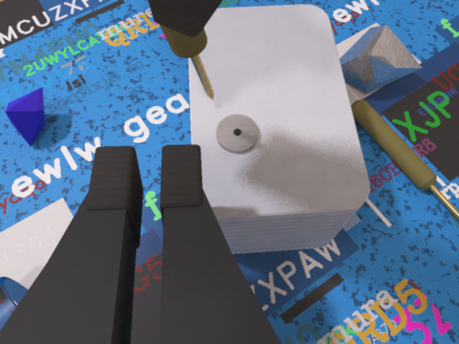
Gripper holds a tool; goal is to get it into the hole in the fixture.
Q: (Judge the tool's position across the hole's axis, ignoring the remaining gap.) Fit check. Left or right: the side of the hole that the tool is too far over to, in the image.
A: Left
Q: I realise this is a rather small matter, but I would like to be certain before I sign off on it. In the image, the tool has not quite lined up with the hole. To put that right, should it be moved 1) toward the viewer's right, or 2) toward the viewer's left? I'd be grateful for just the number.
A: 1
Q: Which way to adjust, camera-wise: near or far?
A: Near.
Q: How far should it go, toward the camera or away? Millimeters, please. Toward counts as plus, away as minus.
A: +3 mm
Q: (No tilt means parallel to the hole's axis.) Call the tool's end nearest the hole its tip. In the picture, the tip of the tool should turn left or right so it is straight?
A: left
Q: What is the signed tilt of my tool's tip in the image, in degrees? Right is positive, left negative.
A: 11°
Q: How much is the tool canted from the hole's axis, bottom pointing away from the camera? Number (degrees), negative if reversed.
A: 5
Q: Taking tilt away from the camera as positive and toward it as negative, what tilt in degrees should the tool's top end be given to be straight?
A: +5°
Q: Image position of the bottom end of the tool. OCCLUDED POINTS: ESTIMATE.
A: (212, 99)
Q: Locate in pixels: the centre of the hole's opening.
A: (237, 132)
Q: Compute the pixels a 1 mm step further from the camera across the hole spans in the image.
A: 2.6
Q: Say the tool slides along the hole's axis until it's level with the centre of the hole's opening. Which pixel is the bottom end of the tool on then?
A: (214, 123)
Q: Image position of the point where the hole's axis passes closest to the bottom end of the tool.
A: (238, 108)
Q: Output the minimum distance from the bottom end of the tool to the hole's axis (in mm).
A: 8
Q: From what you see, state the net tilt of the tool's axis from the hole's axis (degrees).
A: 12
